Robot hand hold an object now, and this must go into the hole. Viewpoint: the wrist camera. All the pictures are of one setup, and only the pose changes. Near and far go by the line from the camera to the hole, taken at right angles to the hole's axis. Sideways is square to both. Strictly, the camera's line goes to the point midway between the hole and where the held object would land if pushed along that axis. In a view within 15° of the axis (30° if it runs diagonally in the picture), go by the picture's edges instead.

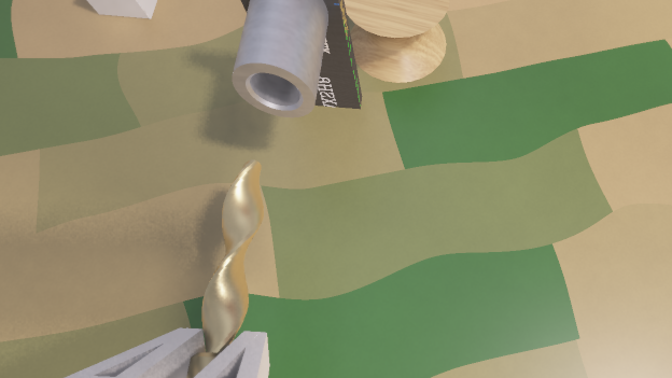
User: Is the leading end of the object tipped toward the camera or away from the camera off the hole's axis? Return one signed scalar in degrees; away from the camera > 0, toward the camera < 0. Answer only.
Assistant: 3

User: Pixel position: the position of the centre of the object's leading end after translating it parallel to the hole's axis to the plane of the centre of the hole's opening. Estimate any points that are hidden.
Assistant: (263, 113)

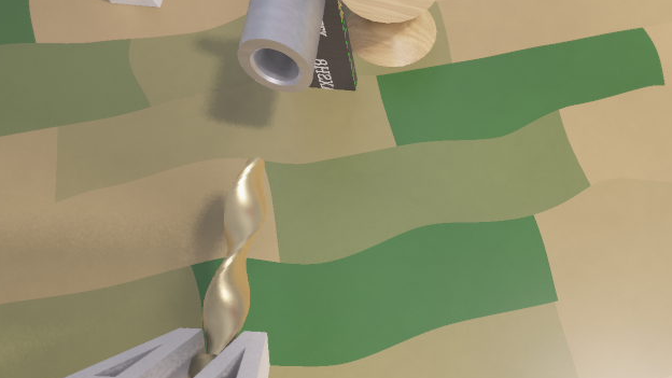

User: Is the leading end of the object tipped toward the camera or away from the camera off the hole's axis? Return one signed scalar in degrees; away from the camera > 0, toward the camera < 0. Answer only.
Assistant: 0

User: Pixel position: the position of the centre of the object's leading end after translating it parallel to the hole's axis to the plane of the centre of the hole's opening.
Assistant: (275, 67)

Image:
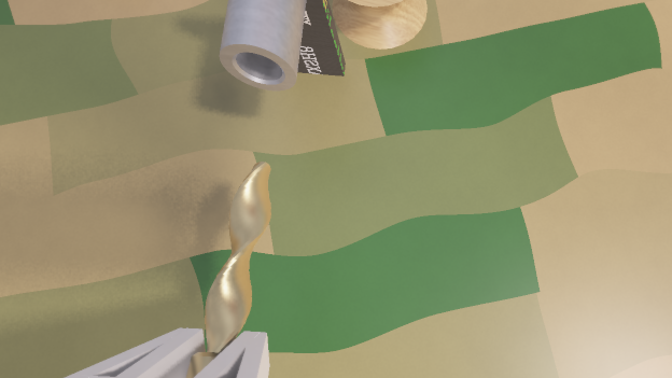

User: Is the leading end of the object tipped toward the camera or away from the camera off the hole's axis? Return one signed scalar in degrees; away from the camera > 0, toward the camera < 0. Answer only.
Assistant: 9

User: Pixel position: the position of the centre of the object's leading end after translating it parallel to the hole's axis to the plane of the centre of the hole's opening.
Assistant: (275, 68)

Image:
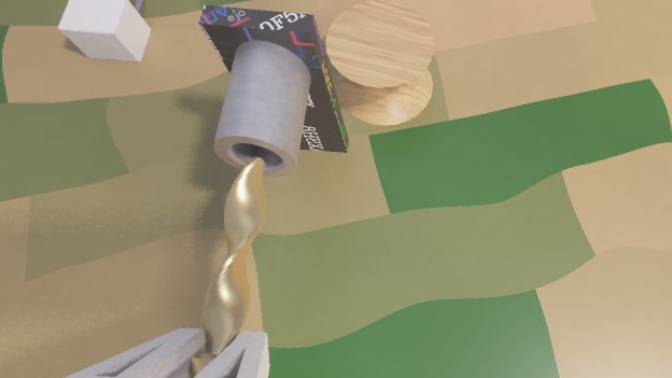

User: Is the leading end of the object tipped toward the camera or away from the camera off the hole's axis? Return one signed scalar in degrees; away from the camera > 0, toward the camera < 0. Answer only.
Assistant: 0

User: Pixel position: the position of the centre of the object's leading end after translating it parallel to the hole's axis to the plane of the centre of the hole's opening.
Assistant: (256, 158)

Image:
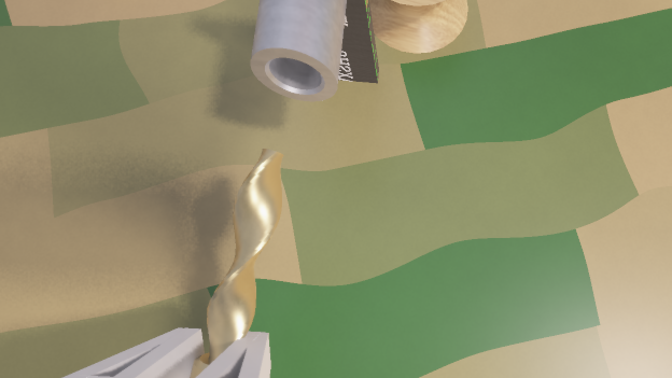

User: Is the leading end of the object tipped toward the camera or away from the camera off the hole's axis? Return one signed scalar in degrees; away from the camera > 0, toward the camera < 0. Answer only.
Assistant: -18

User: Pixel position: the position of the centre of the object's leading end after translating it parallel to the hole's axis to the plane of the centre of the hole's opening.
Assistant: (285, 62)

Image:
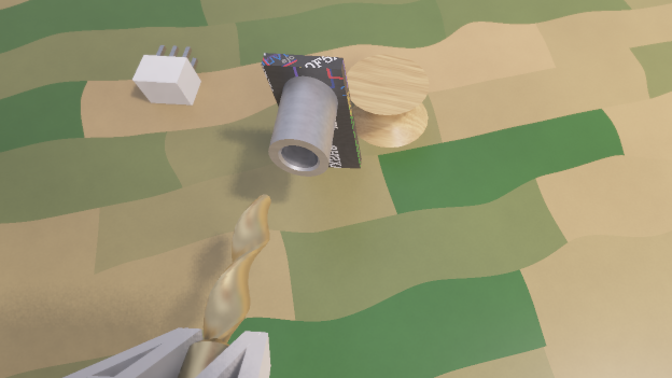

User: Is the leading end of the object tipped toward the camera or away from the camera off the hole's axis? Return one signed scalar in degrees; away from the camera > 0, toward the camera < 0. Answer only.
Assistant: 16

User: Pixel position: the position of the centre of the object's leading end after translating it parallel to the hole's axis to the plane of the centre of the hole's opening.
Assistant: (275, 147)

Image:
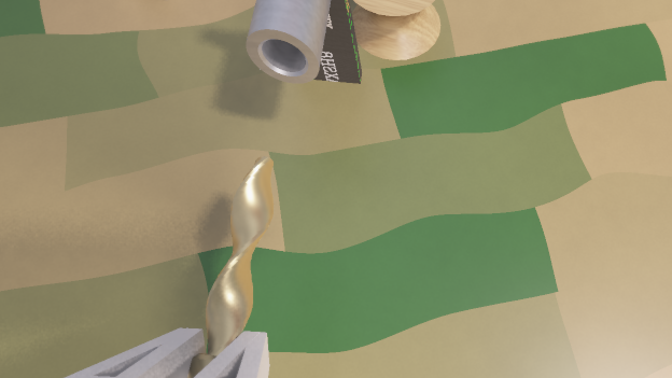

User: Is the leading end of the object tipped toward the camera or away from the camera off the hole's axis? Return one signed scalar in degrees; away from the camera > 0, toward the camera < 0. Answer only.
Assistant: -2

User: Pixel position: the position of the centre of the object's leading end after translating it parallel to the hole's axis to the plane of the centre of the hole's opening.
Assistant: (286, 52)

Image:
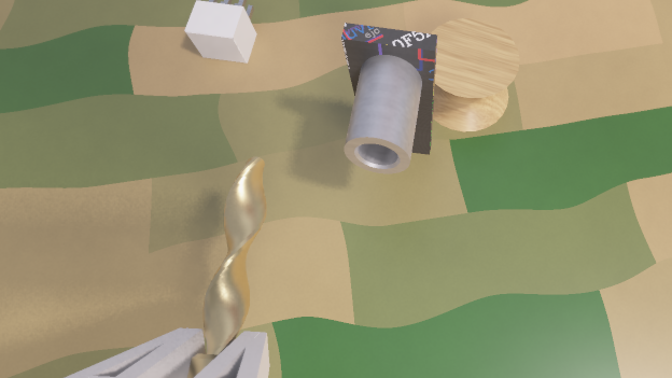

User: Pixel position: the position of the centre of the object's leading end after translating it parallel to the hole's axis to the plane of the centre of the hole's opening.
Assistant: (267, 121)
